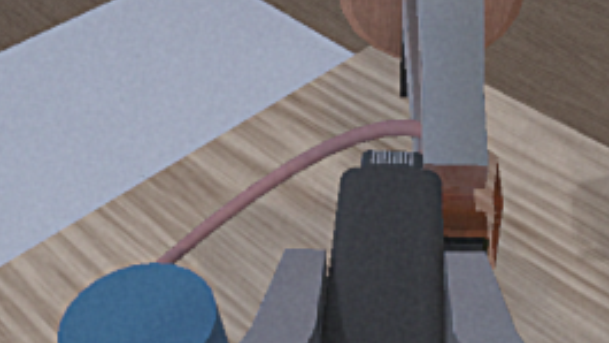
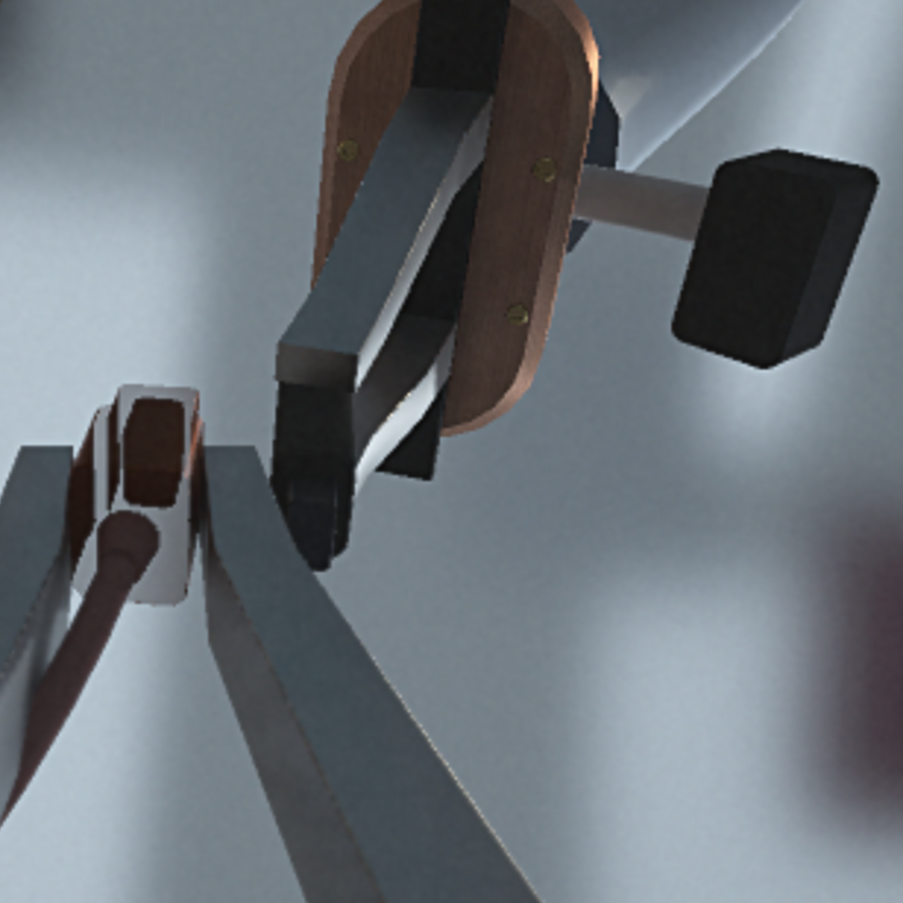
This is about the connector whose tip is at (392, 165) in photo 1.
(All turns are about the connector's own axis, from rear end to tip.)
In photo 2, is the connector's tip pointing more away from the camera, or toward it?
Toward
